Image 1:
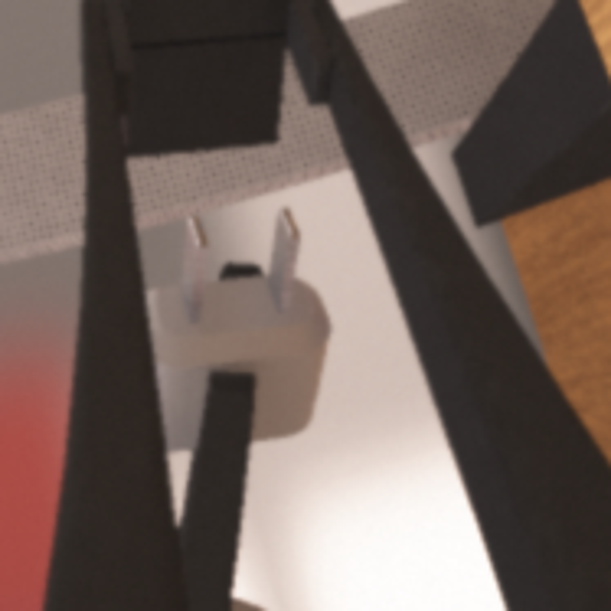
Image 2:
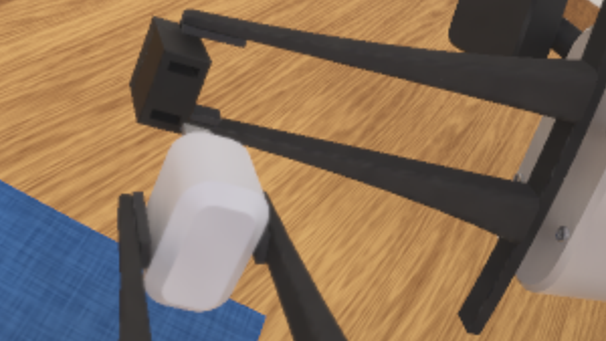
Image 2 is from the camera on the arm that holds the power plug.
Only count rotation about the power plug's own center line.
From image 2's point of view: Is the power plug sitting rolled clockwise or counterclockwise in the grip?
Clockwise
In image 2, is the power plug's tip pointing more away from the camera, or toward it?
Away
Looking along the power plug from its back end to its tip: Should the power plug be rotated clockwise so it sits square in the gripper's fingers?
No
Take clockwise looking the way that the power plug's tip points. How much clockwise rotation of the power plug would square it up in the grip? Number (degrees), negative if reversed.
-17
